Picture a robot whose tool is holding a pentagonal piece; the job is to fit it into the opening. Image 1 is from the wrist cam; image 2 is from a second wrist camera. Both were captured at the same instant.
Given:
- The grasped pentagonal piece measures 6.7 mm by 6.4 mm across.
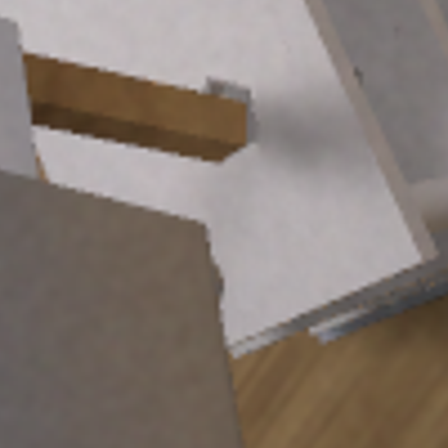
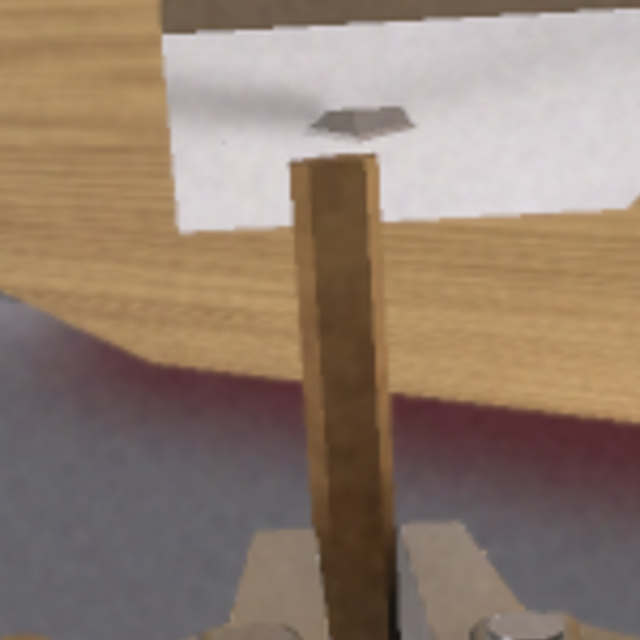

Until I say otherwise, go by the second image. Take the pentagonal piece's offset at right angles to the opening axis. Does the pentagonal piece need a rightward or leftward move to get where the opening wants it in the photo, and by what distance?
Rightward, 2.1 mm
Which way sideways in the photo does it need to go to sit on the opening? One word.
right
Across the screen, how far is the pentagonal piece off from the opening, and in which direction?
2.1 mm to the left
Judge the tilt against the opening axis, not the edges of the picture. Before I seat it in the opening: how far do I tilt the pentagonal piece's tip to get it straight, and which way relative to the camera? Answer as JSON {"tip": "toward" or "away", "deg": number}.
{"tip": "away", "deg": 19}
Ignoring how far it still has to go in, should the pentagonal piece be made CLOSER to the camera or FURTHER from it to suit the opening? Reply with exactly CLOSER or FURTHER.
FURTHER
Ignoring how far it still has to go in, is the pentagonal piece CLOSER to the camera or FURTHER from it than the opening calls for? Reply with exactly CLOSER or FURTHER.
CLOSER
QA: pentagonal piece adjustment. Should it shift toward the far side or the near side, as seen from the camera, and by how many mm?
Far side, 2.0 mm
